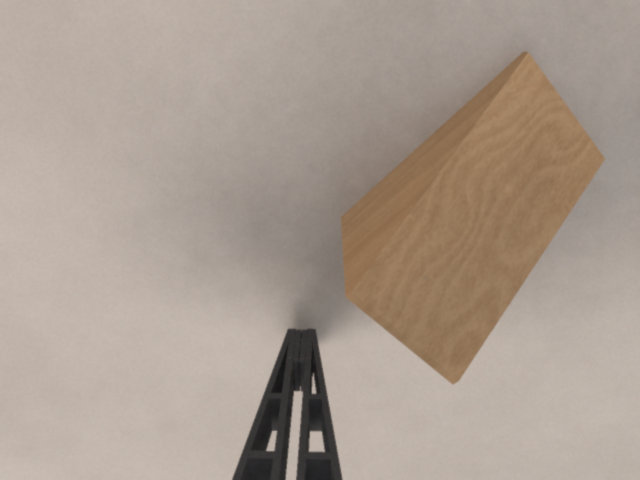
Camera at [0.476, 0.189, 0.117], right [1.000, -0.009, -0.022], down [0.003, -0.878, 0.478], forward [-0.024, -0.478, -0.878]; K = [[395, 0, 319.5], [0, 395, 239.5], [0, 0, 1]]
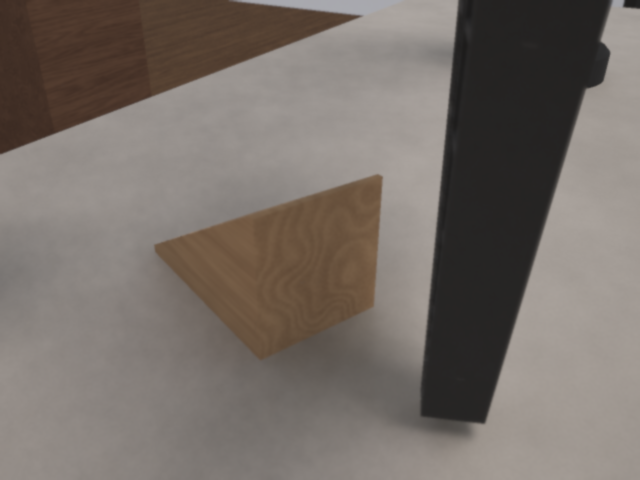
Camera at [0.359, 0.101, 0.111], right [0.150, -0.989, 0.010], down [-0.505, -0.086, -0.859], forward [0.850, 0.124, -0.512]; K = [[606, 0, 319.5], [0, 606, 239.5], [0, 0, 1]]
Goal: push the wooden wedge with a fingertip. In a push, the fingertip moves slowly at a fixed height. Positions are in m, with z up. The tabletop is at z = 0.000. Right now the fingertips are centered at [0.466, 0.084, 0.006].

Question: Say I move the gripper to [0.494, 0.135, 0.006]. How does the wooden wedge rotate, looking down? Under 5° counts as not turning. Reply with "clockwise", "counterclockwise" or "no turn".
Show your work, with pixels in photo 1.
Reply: The push goes from [302, 343] to [389, 222].
In photo 1, it goes mostly up.
The center of mass is at [451, 229]. Projected to the push's height, it's at [443, 216].
The push's line passes left of the center of mass.
Pushing up, left of the center of mass, turns it clockwise.
Answer: clockwise

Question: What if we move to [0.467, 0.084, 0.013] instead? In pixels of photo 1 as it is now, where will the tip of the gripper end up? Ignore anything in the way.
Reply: [304, 358]

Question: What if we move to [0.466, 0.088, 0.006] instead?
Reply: [302, 335]

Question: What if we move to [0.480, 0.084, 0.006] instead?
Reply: [340, 344]
